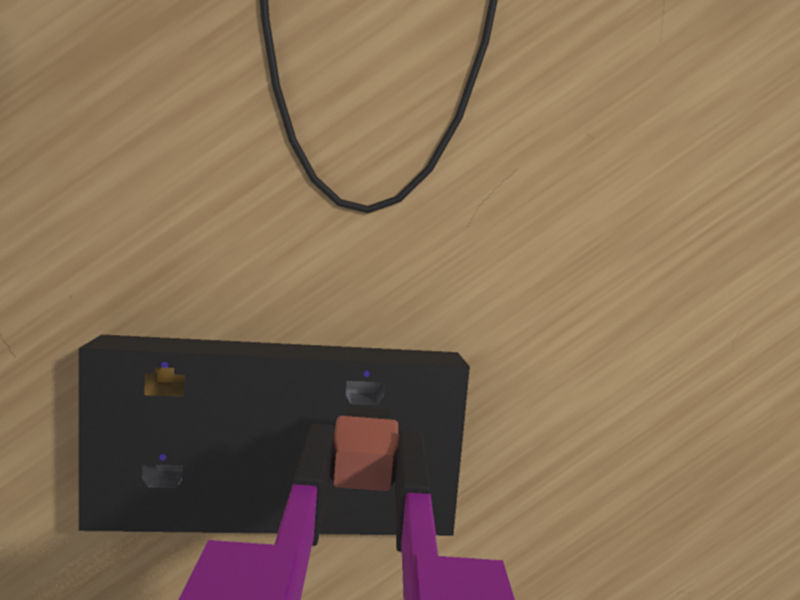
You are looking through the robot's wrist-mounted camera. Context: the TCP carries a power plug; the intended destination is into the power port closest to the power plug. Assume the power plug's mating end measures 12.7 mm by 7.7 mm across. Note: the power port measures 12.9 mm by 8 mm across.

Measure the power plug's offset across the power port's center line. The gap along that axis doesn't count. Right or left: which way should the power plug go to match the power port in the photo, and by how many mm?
Right, 0.8 mm
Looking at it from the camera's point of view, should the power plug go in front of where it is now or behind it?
front
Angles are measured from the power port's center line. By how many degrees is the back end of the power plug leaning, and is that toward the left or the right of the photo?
6°, toward the left.
